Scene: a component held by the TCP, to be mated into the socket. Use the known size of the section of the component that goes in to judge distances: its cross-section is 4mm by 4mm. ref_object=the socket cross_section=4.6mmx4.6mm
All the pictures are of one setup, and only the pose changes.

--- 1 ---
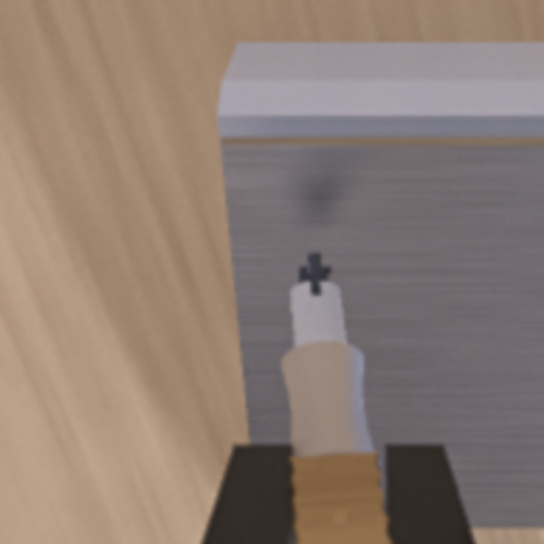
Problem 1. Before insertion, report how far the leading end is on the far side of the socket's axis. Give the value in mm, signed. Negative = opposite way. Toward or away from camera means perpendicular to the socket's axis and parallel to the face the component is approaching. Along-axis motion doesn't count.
-5.9
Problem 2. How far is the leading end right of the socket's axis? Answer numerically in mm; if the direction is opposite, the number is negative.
-0.4
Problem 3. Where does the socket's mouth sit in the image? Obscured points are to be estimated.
(315, 264)
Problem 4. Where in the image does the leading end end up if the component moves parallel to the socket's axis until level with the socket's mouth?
(313, 234)

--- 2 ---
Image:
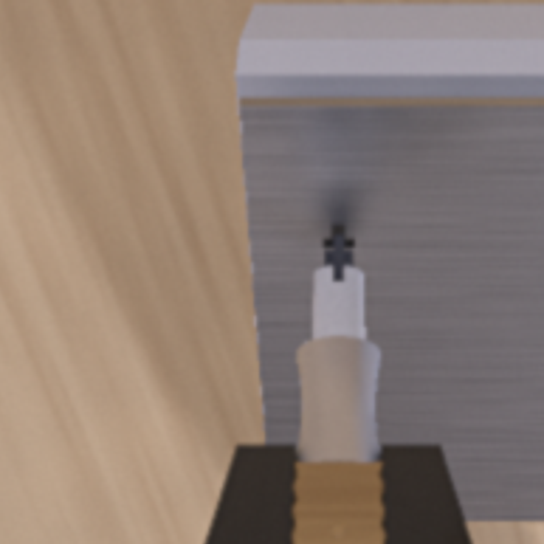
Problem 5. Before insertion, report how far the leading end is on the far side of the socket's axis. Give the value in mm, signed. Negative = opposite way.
0.0
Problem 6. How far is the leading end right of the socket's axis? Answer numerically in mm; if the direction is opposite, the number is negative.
0.0
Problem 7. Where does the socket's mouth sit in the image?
(338, 236)
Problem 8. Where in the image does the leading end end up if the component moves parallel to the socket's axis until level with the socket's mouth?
(338, 236)

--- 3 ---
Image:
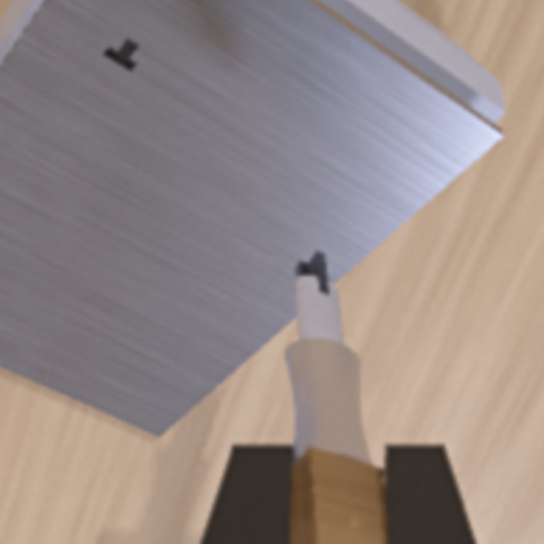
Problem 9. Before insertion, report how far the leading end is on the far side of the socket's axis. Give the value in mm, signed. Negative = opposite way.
17.0
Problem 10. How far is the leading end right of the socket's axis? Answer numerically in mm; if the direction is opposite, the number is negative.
29.2
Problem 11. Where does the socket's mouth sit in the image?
(125, 52)
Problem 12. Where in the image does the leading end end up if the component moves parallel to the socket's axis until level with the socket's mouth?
(316, 175)

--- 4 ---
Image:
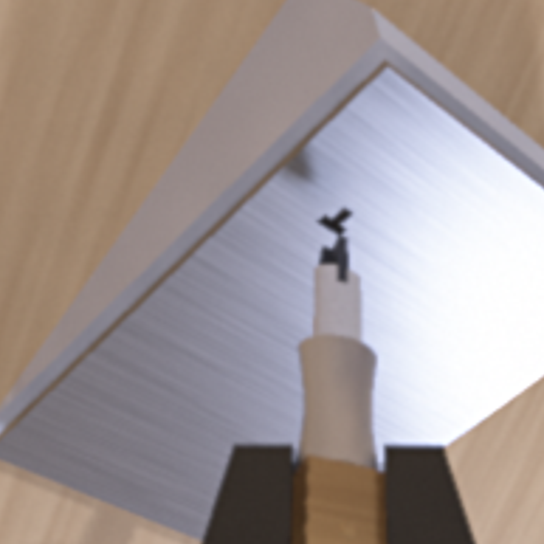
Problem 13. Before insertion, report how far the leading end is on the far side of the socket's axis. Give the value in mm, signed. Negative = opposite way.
-1.0
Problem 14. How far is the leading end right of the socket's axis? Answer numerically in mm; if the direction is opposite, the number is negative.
-0.8
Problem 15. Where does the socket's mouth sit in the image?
(338, 219)
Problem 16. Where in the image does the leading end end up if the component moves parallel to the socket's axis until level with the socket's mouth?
(332, 215)

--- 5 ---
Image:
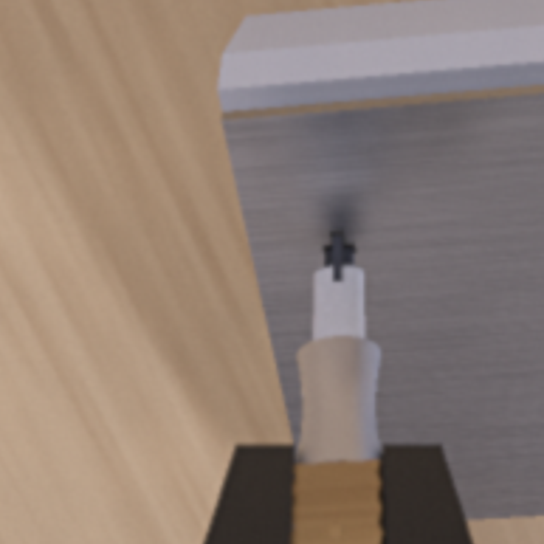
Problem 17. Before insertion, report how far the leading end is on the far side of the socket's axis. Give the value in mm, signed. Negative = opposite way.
0.0
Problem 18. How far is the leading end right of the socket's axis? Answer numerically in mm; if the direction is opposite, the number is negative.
0.0
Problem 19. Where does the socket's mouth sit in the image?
(338, 242)
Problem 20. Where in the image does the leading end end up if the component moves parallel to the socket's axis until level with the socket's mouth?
(338, 242)

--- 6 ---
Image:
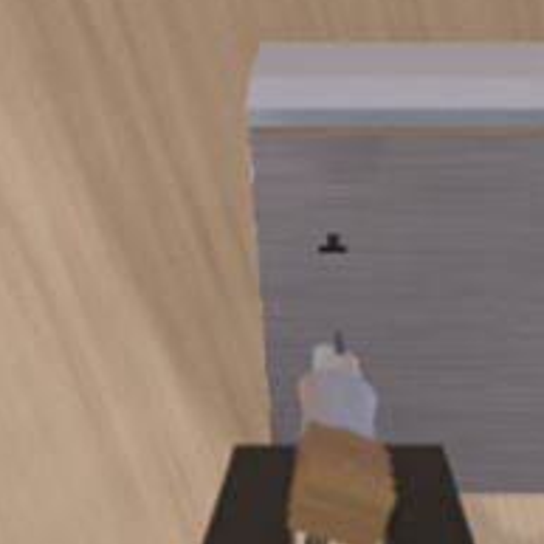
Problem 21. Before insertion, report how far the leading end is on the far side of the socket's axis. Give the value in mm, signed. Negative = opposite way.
-1.2
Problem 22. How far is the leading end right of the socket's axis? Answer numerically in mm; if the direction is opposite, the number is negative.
0.4
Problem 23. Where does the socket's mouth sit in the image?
(333, 243)
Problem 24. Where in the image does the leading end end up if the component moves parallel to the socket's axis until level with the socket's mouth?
(335, 238)

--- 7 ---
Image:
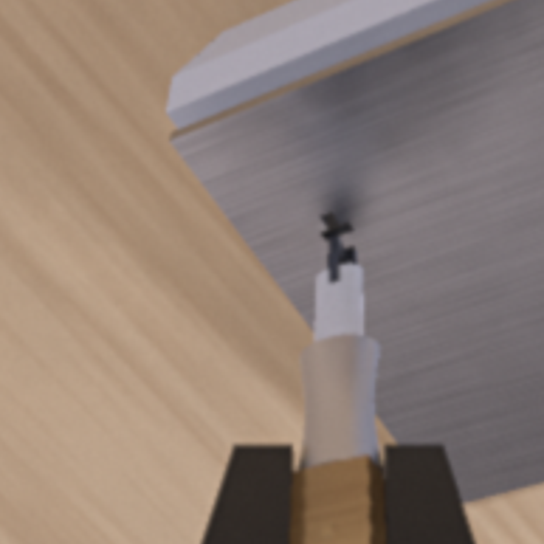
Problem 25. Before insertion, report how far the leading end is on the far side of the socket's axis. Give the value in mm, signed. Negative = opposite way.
2.0
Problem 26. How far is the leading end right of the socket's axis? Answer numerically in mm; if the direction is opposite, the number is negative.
0.9
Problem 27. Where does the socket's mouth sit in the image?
(332, 225)
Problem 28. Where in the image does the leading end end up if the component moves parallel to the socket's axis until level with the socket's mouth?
(338, 235)
